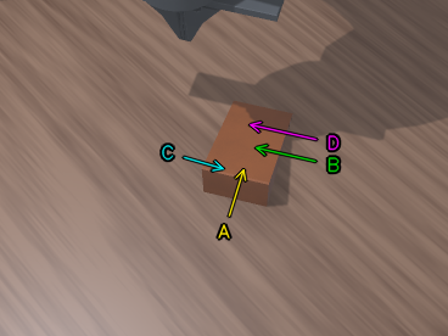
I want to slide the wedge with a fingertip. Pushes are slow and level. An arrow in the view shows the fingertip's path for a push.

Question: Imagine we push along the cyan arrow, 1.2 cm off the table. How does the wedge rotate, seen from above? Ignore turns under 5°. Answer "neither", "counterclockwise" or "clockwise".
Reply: counterclockwise
